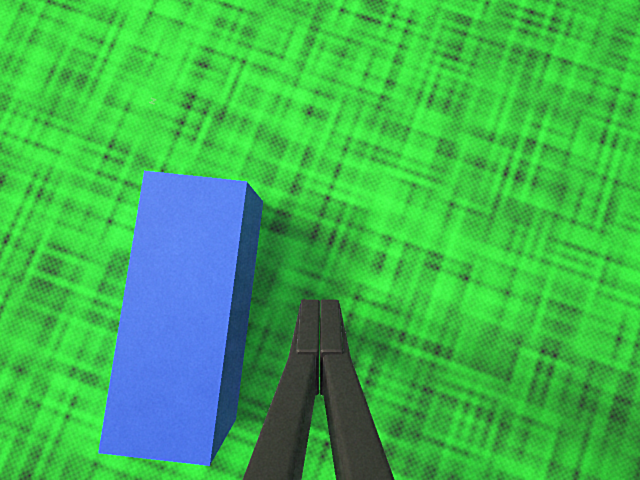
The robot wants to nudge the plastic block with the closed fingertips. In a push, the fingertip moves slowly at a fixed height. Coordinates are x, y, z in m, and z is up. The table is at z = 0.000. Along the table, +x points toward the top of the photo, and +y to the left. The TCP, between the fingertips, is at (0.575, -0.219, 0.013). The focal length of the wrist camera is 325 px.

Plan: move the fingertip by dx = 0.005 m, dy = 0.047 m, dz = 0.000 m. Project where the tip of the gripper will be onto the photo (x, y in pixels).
(200, 305)

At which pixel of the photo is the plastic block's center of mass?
(194, 306)

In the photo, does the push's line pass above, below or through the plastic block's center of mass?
Through it

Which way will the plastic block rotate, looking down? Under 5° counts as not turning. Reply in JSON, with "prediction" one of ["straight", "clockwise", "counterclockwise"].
{"prediction": "straight"}

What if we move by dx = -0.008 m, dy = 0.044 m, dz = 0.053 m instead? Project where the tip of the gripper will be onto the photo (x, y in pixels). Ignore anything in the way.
(123, 389)

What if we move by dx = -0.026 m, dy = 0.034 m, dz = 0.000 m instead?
(229, 388)
